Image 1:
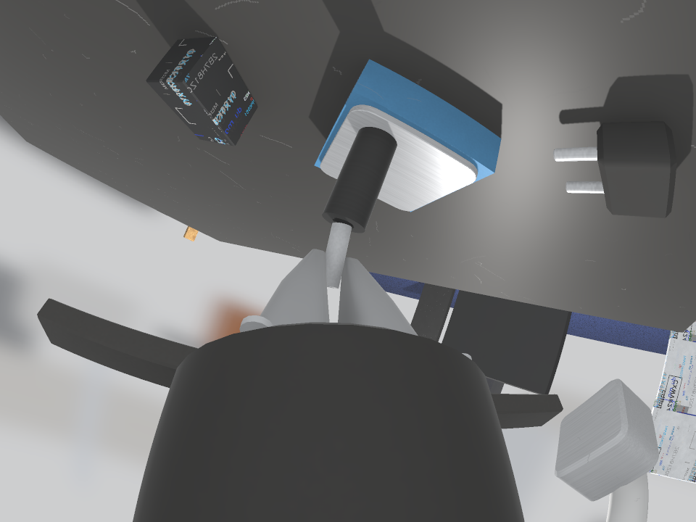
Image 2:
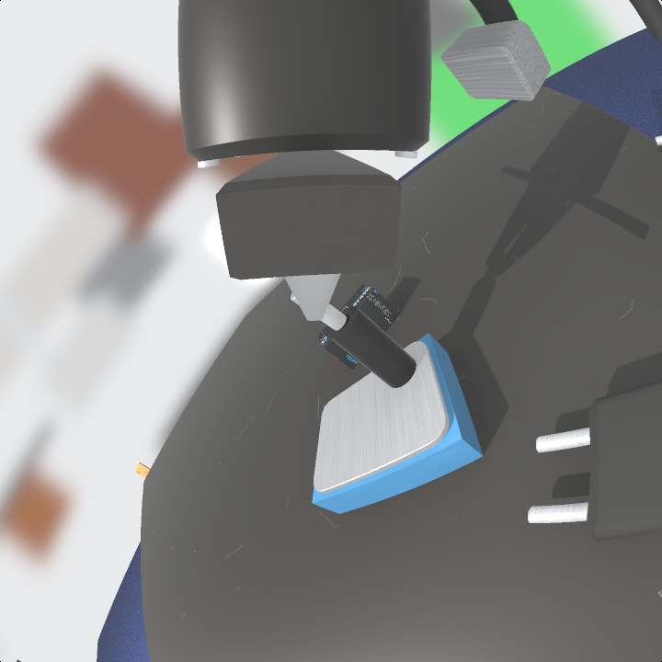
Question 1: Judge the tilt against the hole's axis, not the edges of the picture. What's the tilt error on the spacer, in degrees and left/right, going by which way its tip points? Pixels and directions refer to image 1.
9° left

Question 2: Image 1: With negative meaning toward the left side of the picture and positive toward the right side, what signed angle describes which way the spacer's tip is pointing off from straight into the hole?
-9°

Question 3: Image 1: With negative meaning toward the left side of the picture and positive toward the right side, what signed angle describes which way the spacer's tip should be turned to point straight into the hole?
+9°

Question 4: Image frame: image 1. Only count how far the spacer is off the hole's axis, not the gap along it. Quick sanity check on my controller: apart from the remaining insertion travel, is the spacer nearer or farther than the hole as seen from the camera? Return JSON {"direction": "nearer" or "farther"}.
{"direction": "farther"}

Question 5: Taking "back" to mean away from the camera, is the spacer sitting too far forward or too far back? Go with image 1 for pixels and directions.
too far back
